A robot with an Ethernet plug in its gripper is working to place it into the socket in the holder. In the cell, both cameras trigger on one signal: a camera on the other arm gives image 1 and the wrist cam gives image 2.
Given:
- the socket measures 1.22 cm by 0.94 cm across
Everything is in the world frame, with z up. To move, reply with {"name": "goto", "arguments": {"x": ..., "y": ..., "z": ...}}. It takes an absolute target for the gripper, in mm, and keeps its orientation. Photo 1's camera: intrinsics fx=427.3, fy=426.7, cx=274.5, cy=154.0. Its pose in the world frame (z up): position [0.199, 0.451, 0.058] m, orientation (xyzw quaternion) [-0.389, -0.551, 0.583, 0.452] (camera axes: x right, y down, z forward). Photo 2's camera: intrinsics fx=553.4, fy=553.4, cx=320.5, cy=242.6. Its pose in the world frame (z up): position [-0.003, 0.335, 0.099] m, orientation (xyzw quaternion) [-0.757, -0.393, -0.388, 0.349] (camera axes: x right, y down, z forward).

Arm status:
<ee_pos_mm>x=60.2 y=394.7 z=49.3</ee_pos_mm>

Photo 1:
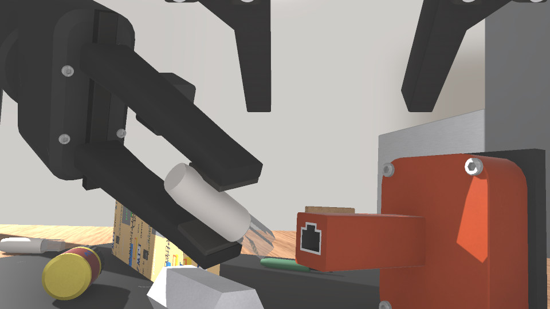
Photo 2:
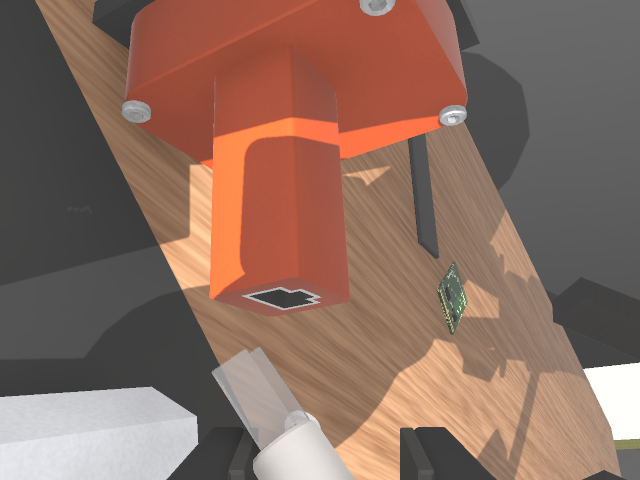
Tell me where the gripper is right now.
x=60.2 y=394.7 z=49.3
